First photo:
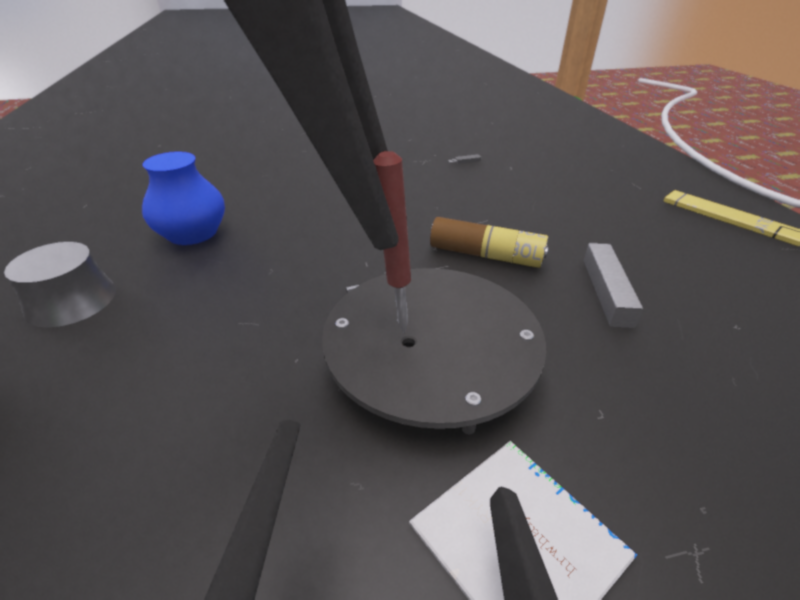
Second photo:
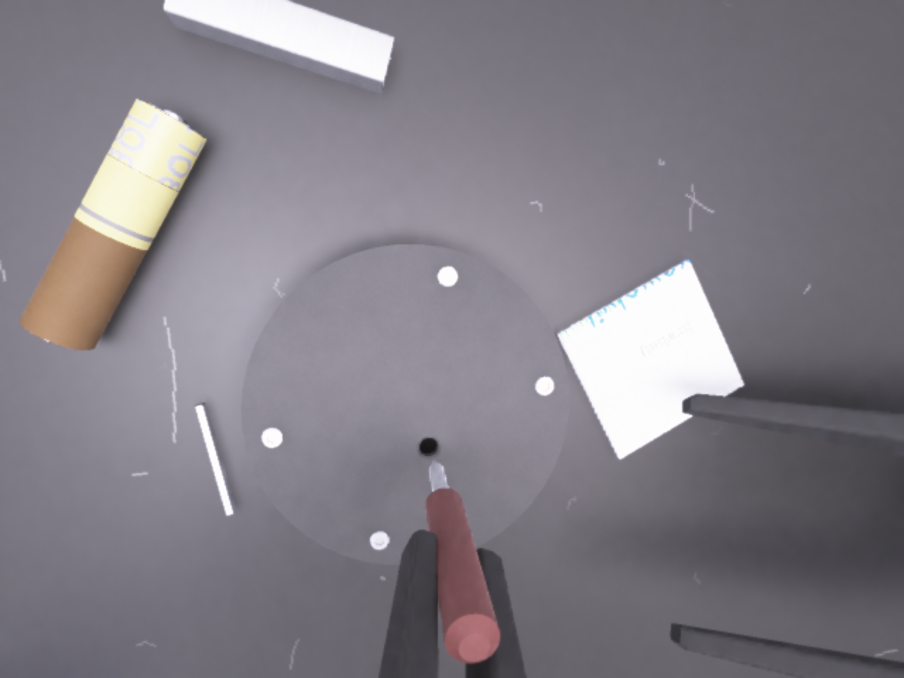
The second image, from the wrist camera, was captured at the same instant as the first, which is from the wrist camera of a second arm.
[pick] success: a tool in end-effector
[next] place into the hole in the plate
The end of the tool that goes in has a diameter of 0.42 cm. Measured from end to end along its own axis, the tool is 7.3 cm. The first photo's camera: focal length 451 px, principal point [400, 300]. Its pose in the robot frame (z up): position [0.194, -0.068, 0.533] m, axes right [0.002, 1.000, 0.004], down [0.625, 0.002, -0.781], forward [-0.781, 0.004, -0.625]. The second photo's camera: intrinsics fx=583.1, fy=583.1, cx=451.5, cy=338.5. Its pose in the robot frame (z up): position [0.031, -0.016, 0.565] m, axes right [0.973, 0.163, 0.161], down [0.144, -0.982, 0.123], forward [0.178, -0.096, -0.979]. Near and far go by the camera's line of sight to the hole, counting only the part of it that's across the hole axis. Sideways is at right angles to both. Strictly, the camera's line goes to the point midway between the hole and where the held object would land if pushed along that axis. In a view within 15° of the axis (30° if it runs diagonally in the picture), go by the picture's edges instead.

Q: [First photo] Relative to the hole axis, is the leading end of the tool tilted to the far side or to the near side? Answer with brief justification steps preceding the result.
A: Leading end at [404, 333]
50 mm back along its center line: [393, 221]
If it were straight, that would be at [405, 223]
The difference has a component of 2.2 px to the far side
At about 1.46 px/mm, that's 2.2 / 1.46 = 1.5 mm
Its tail end leans asin(1.5 / 50) = 2° that way, so its leading end points to the near side
=> Near side

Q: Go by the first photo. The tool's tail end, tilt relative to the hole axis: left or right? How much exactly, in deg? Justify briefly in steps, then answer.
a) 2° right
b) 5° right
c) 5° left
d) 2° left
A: Leading end at [404, 333]
50 mm back along its center line: [393, 221]
If it were straight, that would be at [405, 223]
The difference has a component of 12.4 px left
At about 2.98 px/mm, that's 12.4 / 2.98 = 4.2 mm
Its tail end leans asin(4.2 / 50) = 5° that way, so its leading end points right
=> c

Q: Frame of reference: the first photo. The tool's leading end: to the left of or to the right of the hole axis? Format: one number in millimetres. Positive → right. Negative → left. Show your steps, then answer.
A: Leading end at [404, 333], hole at [408, 341]
Gap along the axis ≈ 5.6 mm
Pushed straight in, it lands at [404, 343]
Its miss has a component of 4.8 px left
Scale that way ≈ 2.42 px/mm
Offset = 4.8 / 2.42 = 2.0 mm
=> -2.0
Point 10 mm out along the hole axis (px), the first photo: [409, 323]
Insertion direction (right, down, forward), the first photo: [0.00, 0.78, 0.62]
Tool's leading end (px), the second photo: [434, 461]
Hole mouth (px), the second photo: [429, 447]
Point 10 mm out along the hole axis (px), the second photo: [433, 459]
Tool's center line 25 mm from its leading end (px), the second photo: [443, 503]
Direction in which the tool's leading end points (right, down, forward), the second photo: [-0.12, -0.20, 0.97]
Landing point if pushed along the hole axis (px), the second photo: [431, 454]
